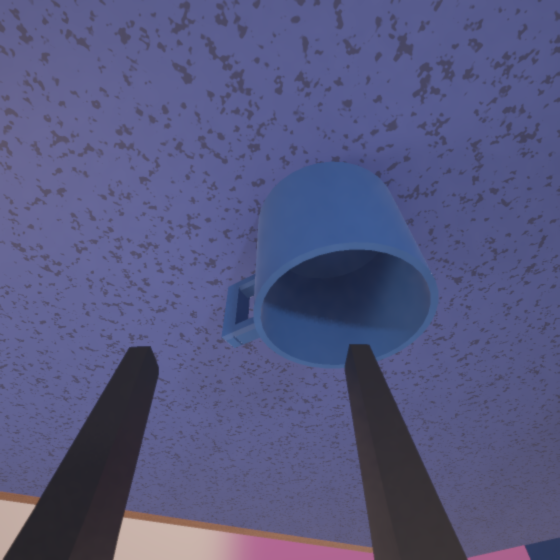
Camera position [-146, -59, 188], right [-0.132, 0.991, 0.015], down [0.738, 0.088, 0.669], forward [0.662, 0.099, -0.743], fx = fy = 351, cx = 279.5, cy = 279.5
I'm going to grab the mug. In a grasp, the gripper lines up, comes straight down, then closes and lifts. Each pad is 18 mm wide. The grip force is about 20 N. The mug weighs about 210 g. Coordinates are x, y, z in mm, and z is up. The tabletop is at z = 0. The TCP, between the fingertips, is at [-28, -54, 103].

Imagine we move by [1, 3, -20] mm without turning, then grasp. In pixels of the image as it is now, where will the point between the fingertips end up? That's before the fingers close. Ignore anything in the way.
[259, 320]

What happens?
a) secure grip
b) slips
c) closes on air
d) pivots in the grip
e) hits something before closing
c

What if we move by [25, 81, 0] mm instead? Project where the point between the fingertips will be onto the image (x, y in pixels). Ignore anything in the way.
[419, 399]

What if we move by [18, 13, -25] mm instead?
[277, 337]
